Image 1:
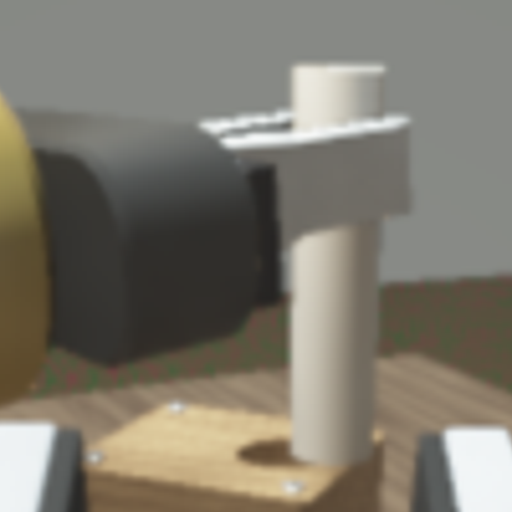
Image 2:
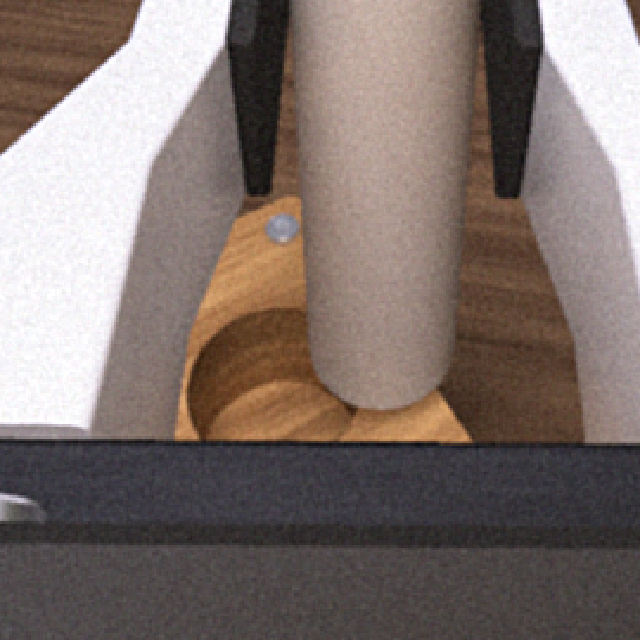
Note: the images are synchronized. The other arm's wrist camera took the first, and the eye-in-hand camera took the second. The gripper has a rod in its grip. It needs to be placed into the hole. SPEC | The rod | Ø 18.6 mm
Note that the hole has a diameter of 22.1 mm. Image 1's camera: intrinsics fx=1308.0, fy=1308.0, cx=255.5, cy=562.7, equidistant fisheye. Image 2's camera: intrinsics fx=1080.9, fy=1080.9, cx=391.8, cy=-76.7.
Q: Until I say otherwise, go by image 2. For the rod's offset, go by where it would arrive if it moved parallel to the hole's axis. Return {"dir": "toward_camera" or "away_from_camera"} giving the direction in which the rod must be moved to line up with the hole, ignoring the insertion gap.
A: {"dir": "toward_camera"}
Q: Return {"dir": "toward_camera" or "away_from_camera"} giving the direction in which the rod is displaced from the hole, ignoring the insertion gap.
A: {"dir": "away_from_camera"}
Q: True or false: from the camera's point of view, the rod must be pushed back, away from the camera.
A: False
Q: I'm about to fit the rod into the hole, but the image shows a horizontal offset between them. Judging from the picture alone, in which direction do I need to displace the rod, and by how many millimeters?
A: Left, 14 mm.
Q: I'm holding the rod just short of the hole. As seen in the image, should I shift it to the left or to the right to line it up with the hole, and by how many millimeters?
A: To the left, 14 mm
